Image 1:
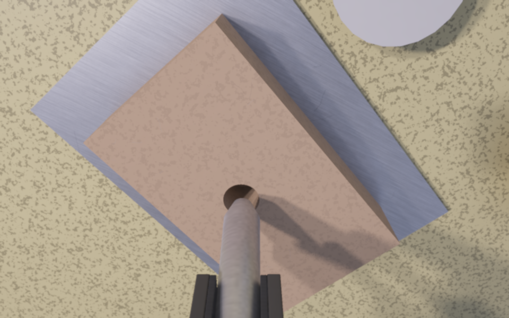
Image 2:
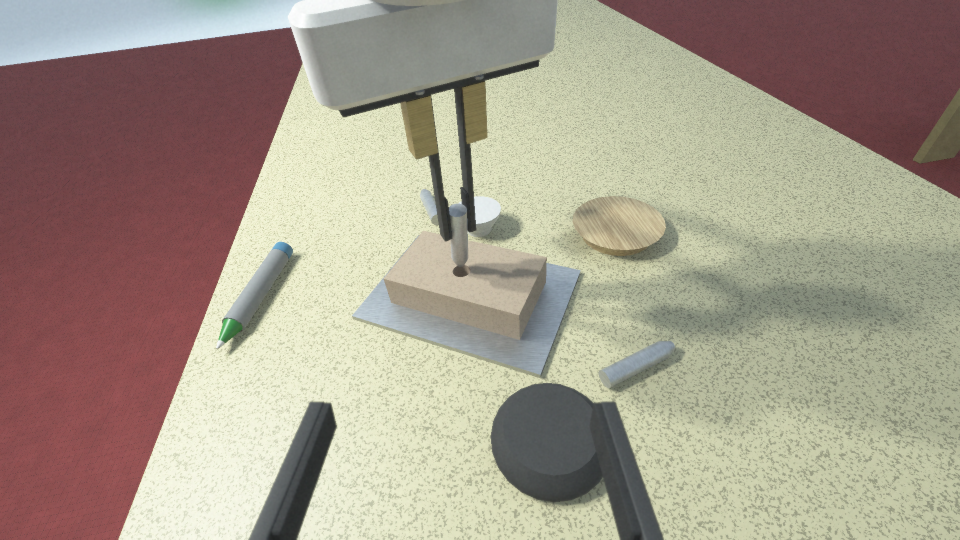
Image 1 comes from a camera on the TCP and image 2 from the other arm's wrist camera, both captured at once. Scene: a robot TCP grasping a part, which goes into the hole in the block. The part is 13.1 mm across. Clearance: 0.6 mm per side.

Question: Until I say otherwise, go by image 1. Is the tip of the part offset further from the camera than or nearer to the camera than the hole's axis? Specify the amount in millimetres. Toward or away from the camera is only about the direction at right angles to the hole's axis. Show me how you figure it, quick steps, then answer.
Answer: Image 1: tip at (242, 205), hole at (241, 200)
Image 2: tip at (460, 263), hole at (461, 270)
Let g be the gap along the axis, d the offset away from image 1's camera, and s the offset to the right in image 1
s ≈ 0.6 mm
In image 1 it looks 1.9 mm out along the axis: 0.53 g + 0.85 d = 1.9
In image 2 it looks 6.1 mm out along the axis: 0.74 g - 0.65 d + 0.18 s = 6.1
Solving: g = 6.5 mm, d = -1.8 mm
Final answer: 1.8 mm nearer

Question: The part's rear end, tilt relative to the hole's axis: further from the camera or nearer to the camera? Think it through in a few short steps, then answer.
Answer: If it were straight, the part would be seen about 33° from end-on
It's seen about 43° from end-on
Its rear end leans 43 - 33 = 10° further from the camera, so its tip points nearer to the camera
Final answer: further

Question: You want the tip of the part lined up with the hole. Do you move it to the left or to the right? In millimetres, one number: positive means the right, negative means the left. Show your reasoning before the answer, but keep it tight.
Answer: Tip at (242, 205), hole at (241, 200)
Gap along the axis ≈ 6.4 mm
Pushed straight in, it lands at (242, 196)
Its miss has a component of 1.4 px to the right
Scale that way ≈ 2.53 px/mm
Offset = 1.4 / 2.53 = 0.6 mm
Final answer: -0.6
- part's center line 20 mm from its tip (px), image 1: (240, 245)
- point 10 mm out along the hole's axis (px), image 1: (240, 214)
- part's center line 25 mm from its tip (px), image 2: (459, 242)
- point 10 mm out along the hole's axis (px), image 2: (460, 261)
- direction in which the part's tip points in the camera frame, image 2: [0.00, 0.61, 0.79]
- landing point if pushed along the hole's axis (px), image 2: (461, 269)

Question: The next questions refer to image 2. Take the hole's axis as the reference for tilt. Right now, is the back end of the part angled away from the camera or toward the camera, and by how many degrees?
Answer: Toward the camera, 10 degrees

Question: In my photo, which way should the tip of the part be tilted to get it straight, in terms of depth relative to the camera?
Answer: Toward the camera
